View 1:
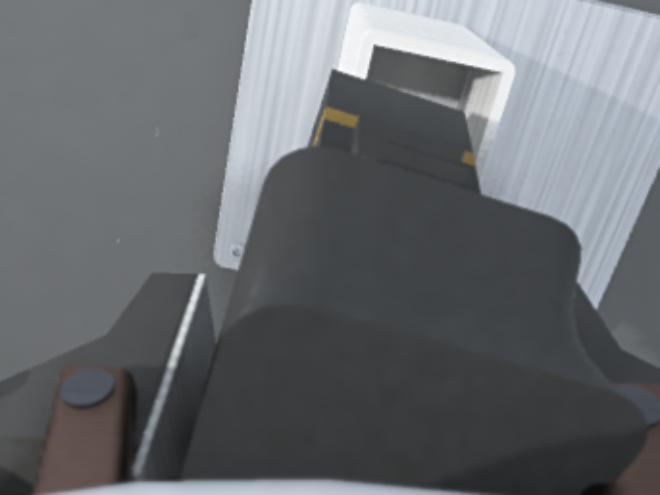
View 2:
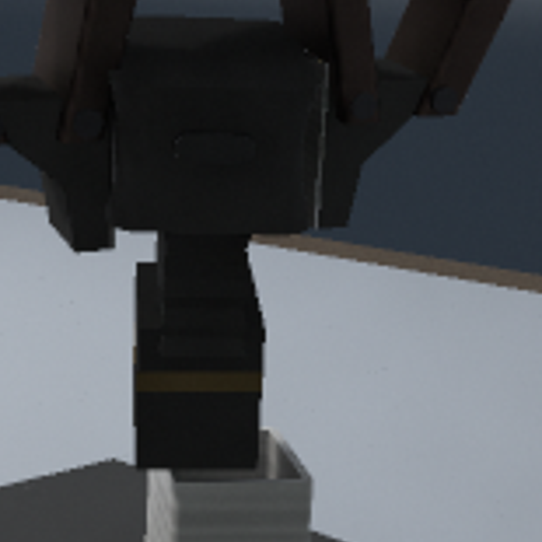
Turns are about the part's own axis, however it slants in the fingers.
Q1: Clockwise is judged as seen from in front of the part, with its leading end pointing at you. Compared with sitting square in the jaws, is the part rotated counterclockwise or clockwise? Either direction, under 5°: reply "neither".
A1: counterclockwise

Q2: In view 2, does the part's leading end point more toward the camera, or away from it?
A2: away
